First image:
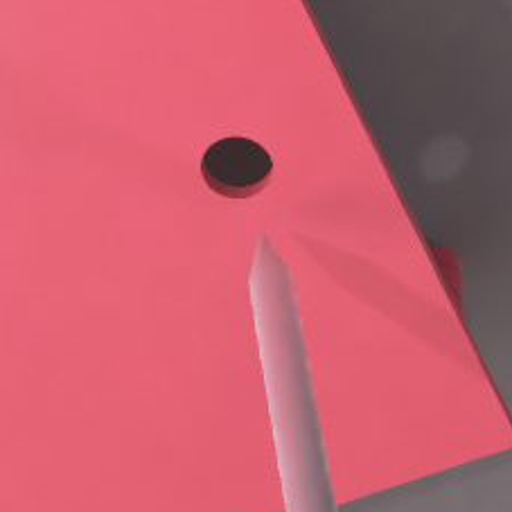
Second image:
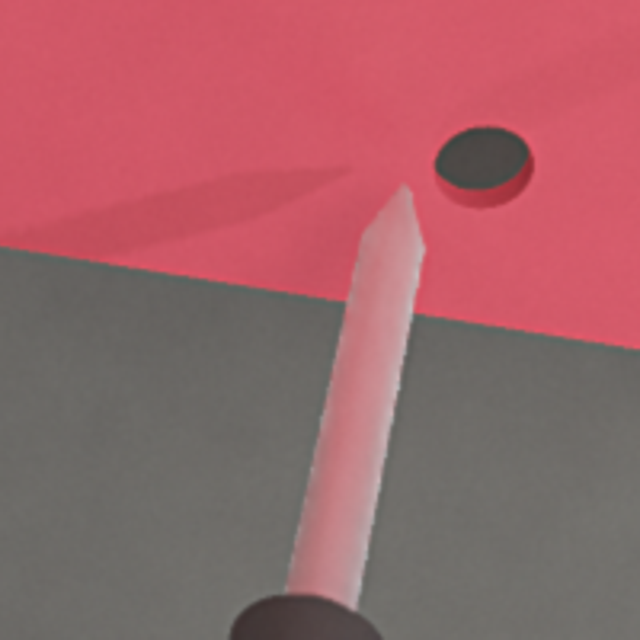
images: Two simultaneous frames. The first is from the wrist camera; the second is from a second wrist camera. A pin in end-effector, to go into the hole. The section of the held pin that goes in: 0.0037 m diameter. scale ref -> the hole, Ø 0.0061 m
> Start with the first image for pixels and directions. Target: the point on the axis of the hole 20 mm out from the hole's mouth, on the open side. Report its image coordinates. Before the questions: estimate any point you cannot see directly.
(218, 304)

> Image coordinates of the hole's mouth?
(236, 168)

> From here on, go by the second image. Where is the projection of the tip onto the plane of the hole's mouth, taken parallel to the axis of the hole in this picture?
(398, 156)

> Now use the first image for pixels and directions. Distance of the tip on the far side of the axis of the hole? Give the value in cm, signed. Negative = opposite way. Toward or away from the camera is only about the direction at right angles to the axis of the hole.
+0.44

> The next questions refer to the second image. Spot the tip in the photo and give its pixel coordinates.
(404, 187)

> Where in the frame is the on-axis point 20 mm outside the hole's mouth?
(532, 381)

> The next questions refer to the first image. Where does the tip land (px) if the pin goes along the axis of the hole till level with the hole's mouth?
(265, 216)

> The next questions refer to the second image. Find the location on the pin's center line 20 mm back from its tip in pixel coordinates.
(357, 416)

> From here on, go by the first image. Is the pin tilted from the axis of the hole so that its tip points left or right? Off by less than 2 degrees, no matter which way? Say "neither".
Left

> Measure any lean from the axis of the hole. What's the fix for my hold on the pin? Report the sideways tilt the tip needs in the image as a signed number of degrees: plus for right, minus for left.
11°

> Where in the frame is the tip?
(262, 236)

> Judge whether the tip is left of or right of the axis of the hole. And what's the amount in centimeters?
0.29 cm right

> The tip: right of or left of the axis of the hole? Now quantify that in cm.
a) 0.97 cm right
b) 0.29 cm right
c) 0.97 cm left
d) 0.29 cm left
b

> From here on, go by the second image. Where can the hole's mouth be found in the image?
(483, 167)

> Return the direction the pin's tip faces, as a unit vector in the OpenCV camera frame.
[0.23, -0.50, 0.84]

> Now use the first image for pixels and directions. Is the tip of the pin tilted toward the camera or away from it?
toward

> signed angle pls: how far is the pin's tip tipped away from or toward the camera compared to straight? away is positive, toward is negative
-8°

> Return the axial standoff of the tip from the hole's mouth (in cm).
0.32

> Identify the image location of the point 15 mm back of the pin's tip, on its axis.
(285, 364)
